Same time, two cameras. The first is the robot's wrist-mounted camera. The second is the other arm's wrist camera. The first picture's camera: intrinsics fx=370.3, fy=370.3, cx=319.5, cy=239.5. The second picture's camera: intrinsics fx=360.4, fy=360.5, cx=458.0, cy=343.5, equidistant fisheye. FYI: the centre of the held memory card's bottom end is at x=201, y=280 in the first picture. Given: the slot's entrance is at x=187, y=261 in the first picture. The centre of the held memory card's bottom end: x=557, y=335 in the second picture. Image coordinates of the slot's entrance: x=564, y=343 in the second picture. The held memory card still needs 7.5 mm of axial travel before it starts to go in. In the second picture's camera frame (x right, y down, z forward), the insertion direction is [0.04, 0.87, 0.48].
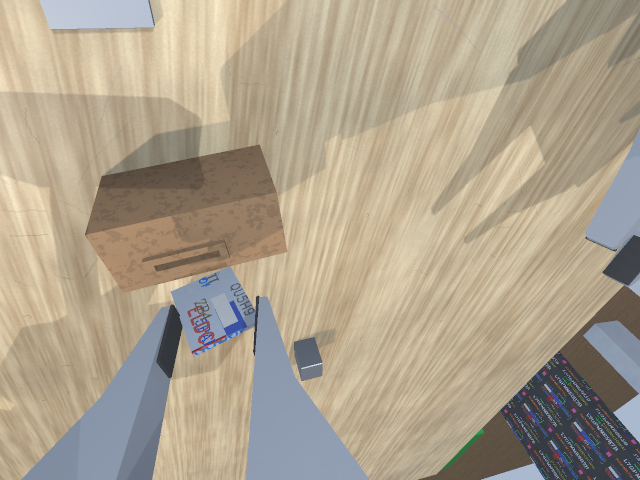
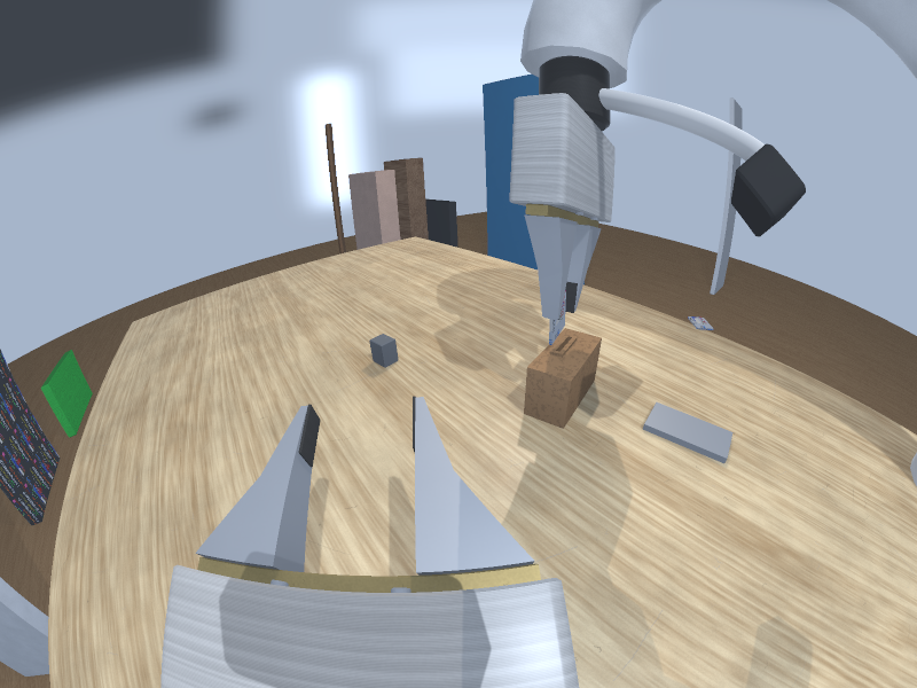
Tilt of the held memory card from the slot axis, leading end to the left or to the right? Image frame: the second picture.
Right
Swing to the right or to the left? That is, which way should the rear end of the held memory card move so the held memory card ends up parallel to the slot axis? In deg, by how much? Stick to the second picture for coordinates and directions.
Right, 2°
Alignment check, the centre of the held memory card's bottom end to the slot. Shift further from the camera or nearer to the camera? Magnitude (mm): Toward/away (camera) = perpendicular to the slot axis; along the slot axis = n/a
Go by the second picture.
Further, 2 mm
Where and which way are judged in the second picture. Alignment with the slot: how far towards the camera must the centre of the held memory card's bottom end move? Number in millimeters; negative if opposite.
-2
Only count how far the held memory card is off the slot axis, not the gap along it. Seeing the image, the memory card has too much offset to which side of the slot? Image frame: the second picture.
The left
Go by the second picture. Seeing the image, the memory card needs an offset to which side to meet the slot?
The right
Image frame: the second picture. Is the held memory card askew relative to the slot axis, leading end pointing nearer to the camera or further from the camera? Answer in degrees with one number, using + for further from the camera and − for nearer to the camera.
14
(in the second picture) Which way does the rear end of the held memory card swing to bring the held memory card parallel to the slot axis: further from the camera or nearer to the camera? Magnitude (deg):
Further, 14°
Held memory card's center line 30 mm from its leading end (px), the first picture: x=226, y=333
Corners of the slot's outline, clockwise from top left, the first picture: x=153, y=266, x=218, y=250, x=220, y=256, x=156, y=271
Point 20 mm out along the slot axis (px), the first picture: x=189, y=298
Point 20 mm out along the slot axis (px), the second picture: x=566, y=318
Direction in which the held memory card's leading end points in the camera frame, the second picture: [0.15, 0.74, 0.66]
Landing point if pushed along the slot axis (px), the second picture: x=556, y=344
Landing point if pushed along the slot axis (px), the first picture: x=200, y=266
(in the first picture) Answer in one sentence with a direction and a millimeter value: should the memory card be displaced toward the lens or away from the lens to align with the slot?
It should be displaced 4 mm toward the lens.
